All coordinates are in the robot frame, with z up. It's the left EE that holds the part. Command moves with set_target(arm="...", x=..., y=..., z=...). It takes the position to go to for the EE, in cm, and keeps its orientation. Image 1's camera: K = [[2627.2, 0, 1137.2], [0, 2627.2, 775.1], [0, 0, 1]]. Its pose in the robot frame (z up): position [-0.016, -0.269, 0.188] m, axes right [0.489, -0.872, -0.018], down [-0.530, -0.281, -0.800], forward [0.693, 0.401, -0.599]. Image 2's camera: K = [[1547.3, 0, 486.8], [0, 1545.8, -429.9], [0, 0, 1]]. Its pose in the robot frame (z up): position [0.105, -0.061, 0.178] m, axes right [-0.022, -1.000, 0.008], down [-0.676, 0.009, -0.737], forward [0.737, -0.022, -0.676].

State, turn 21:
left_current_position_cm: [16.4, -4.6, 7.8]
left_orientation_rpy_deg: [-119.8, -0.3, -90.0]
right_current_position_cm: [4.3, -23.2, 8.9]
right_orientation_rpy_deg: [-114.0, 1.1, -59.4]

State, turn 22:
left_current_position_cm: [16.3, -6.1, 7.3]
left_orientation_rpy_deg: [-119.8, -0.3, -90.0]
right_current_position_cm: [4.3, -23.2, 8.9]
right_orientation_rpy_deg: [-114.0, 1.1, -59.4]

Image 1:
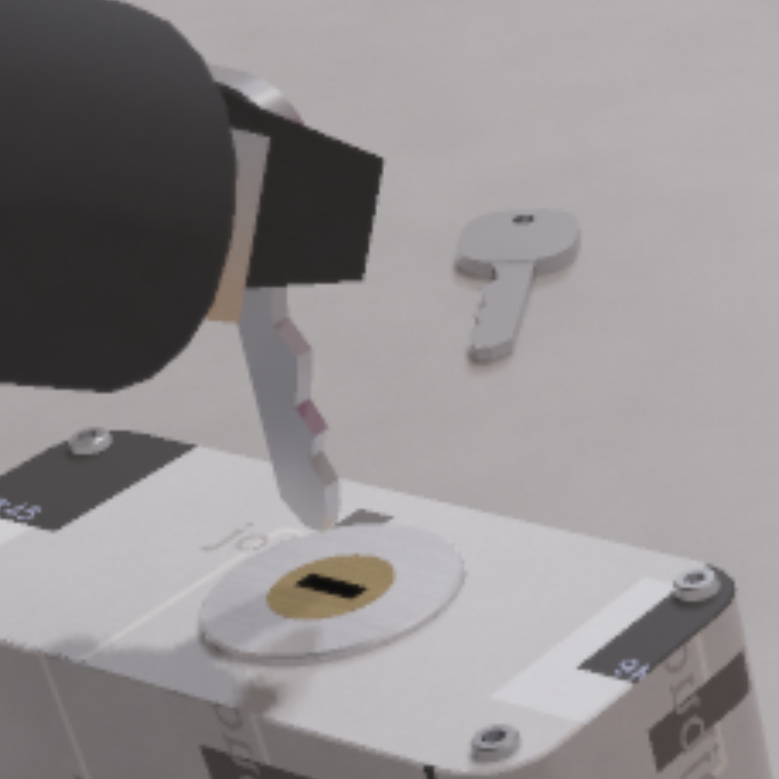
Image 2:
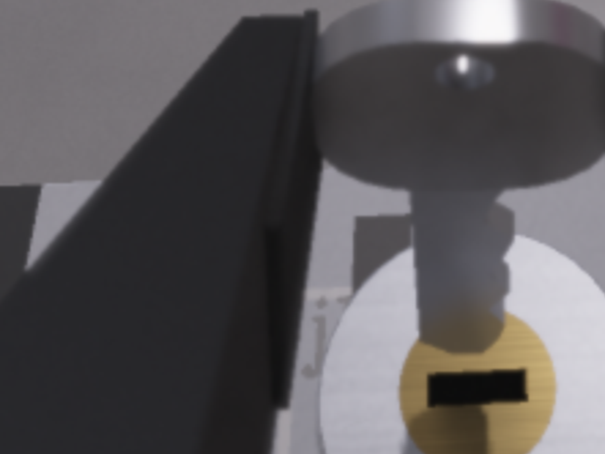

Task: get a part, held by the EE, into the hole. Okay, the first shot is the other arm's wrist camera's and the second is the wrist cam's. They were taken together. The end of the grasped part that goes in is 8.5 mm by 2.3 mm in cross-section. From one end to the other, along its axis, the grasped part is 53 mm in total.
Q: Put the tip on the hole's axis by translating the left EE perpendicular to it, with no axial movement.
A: set_target(arm="left", x=16.2, y=-6.1, z=7.3)
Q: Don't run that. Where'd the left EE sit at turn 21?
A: [16.4, -4.6, 7.8]
